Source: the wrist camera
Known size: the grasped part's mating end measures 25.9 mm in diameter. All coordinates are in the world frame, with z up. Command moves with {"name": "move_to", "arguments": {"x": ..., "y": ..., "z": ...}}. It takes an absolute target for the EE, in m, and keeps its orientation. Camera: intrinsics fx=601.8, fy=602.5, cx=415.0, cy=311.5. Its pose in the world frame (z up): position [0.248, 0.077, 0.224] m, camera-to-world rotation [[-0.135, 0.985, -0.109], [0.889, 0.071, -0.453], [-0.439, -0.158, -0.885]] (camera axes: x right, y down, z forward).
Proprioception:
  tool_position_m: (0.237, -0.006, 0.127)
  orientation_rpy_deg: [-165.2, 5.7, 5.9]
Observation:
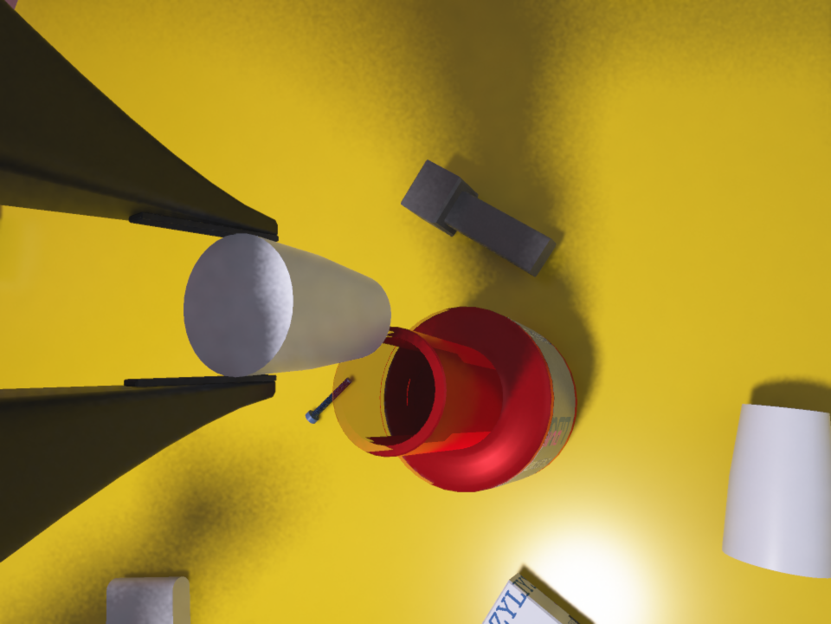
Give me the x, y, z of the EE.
(0.237, -0.006, 0.127)
